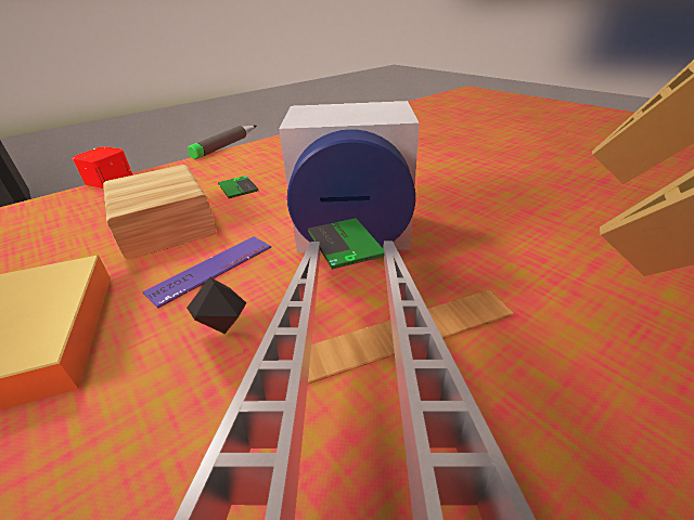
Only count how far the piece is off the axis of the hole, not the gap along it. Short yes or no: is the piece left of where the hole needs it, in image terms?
Yes

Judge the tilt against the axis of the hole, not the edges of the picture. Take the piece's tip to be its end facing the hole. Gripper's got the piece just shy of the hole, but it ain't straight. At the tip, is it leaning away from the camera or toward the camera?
Away

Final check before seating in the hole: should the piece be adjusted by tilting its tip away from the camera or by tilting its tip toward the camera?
It should be adjusted by tilting its tip 1.9° toward the camera.

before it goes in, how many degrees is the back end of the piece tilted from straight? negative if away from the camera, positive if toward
+1.9°

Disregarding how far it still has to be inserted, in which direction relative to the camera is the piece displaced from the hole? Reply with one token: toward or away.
away

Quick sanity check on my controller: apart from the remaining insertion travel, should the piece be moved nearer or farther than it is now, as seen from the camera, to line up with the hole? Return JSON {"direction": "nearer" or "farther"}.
{"direction": "nearer"}

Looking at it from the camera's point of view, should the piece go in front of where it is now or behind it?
front

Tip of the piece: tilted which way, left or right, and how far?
22.3° to the left

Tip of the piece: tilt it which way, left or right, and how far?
22.3° to the right

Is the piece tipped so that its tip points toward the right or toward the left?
Its tip points toward the left.
